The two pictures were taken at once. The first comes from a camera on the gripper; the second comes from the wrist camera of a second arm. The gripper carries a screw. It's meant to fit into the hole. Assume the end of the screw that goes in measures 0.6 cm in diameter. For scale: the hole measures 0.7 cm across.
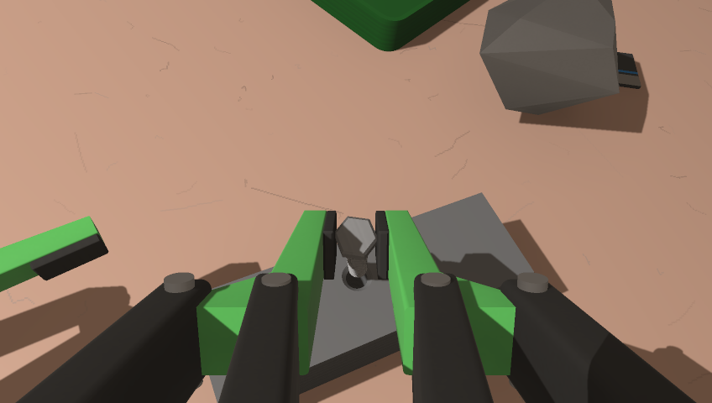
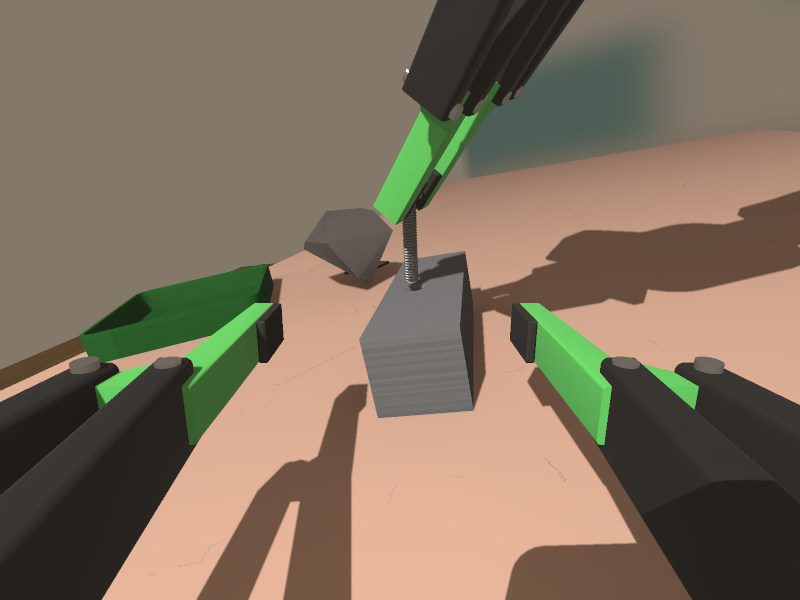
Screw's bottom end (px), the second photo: [411, 280]
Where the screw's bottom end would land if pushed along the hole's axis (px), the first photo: [357, 272]
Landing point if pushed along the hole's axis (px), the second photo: [412, 287]

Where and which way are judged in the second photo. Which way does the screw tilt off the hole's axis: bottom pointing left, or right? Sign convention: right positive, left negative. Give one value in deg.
-8
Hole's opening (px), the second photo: [415, 287]
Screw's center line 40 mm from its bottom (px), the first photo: [355, 236]
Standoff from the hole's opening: 3 mm
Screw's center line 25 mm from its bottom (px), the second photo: [409, 226]

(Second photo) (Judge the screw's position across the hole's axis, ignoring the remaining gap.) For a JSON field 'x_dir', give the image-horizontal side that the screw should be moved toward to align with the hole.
right

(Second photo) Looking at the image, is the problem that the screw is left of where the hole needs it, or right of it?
It's left of it.

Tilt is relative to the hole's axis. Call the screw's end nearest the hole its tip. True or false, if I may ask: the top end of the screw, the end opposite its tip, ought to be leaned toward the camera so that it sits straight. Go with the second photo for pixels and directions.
False

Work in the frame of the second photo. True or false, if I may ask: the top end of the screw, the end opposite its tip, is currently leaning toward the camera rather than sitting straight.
True
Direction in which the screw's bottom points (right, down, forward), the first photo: [0.02, 0.31, 0.95]
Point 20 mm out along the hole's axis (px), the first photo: [363, 248]
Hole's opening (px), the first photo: [357, 276]
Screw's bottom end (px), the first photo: [357, 268]
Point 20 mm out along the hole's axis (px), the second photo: [407, 242]

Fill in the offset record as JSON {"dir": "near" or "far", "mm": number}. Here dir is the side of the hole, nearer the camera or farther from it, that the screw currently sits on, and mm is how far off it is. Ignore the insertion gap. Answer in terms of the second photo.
{"dir": "far", "mm": 1}

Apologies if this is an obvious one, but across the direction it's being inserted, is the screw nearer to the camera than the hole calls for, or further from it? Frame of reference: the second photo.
further
